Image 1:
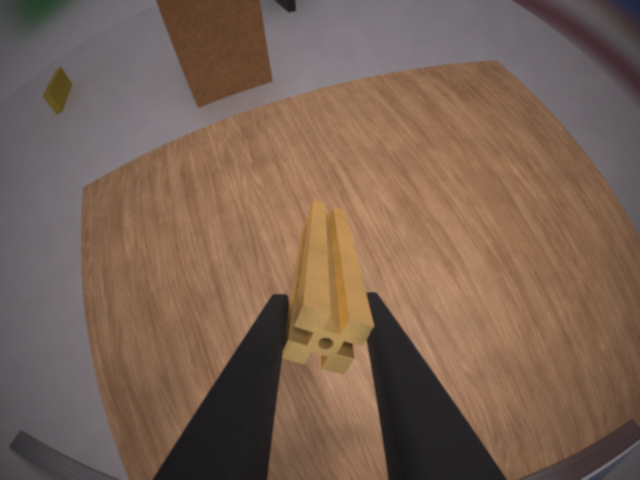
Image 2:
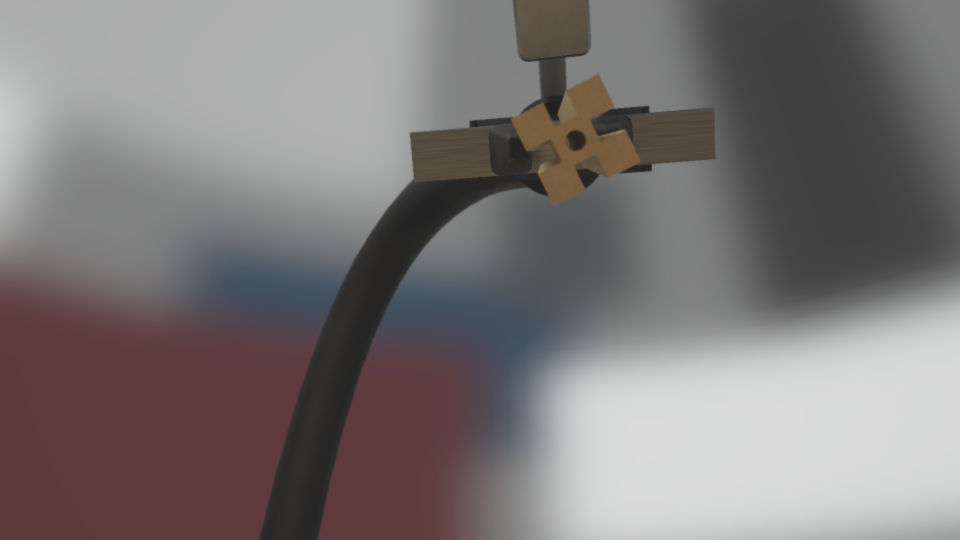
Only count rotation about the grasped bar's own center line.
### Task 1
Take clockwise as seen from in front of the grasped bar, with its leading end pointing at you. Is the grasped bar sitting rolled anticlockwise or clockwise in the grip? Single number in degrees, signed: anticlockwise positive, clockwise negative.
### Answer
22

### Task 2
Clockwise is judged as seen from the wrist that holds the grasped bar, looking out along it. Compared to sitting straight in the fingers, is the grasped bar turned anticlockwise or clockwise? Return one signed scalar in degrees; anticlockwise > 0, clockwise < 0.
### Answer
-22

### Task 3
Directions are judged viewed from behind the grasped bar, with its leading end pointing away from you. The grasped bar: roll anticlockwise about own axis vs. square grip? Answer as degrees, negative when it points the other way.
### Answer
-22

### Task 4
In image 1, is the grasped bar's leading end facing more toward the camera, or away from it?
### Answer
Away

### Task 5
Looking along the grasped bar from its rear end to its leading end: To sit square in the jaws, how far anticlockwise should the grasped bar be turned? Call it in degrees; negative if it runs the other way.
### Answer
22
